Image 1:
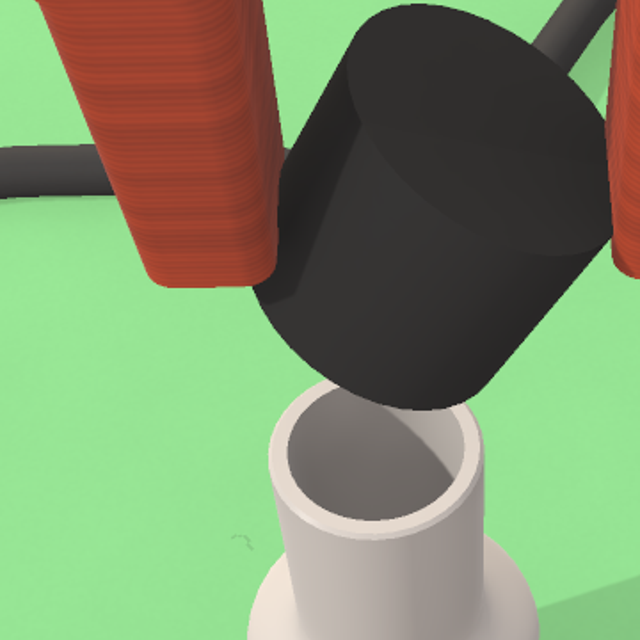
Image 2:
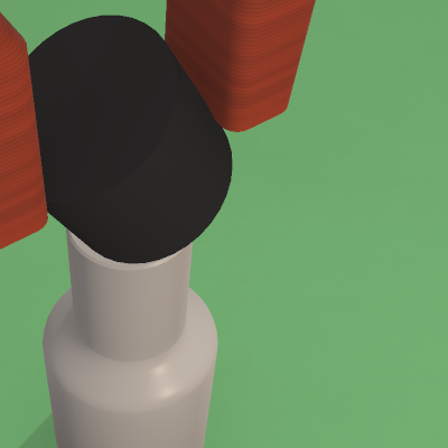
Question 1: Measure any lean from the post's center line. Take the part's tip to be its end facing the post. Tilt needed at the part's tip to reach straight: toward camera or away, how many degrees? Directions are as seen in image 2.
Toward, 16.8°
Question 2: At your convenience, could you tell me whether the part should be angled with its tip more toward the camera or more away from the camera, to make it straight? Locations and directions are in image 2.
Toward
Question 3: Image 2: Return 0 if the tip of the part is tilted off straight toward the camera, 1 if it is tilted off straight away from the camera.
1
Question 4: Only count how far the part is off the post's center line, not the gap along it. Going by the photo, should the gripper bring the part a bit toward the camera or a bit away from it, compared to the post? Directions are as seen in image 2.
A bit away from the camera, 4 mm.
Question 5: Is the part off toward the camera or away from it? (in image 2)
toward
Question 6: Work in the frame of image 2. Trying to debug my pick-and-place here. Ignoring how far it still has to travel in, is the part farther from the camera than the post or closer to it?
Closer
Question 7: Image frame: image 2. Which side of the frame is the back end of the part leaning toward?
Left
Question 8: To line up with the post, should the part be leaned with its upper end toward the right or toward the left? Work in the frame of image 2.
Its upper end should be leaned toward the right.
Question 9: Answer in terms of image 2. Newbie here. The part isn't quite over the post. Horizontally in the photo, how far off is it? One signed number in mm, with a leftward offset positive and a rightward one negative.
-2 mm
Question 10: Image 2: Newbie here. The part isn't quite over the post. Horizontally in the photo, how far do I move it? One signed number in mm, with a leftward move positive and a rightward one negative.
+2 mm
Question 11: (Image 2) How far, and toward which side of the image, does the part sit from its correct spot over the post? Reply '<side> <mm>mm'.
right 2mm
